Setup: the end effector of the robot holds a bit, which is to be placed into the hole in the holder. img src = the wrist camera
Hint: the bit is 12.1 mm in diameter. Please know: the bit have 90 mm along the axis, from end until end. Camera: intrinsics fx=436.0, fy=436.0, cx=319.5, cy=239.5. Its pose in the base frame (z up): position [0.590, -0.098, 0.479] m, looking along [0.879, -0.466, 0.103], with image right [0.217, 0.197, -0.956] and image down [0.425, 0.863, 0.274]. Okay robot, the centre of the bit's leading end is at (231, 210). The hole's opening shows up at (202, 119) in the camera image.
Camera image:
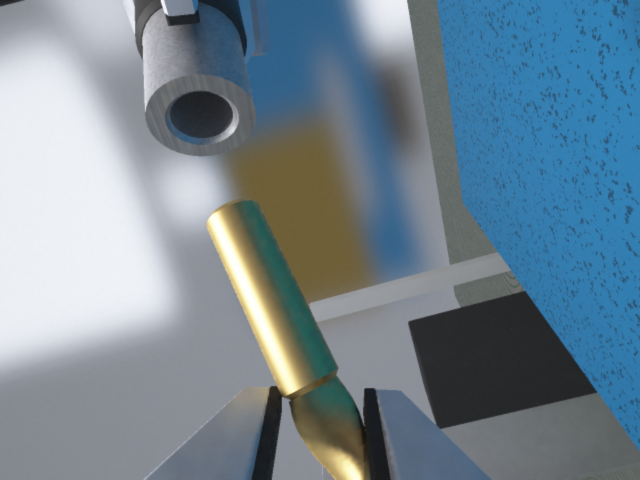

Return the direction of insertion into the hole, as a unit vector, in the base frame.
[0.02, -1.00, 0.03]
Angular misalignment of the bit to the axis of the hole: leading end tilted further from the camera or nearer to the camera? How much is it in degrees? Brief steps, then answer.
If it were straight, the bit would be seen about 55° from end-on
It's seen about 67° from end-on
Its tail end leans 67 - 55 = 12° further from the camera, so its leading end points nearer to the camera
Final answer: nearer, 12 degrees
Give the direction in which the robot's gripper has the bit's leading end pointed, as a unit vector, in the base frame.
[-0.25, -0.94, 0.21]
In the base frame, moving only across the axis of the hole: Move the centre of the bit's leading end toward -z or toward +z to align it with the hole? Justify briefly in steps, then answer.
Move to the right ≈ -3.2 mm, along [0.33, -0.02, -0.94]
Move further from the camera ≈ -13.0 mm, along [0.94, 0.03, 0.33]
z: -3.2 × -0.94 + -13.0 × 0.33 = -1.3 mm
Final answer: -z
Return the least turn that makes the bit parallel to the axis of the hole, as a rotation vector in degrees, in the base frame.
[11, 1, 16]
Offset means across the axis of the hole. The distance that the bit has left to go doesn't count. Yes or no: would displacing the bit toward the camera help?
Yes
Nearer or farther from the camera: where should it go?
nearer
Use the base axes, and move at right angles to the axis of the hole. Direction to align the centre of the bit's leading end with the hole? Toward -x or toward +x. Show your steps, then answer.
Move to the right ≈ -3.2 mm, along [0.33, -0.02, -0.94]
Move further from the camera ≈ -13.0 mm, along [0.94, 0.03, 0.33]
x: -3.2 × 0.33 + -13.0 × 0.94 = -13.3 mm
Final answer: -x
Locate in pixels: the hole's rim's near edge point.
(198, 94)
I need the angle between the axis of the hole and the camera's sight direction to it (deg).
43 degrees
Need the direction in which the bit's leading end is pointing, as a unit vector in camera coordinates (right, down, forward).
[-0.44, -0.86, 0.24]
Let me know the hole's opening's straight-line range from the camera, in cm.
9.6 cm
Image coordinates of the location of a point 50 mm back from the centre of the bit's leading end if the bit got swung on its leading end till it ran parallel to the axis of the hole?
(268, 464)
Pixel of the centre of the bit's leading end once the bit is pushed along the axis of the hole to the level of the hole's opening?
(223, 160)
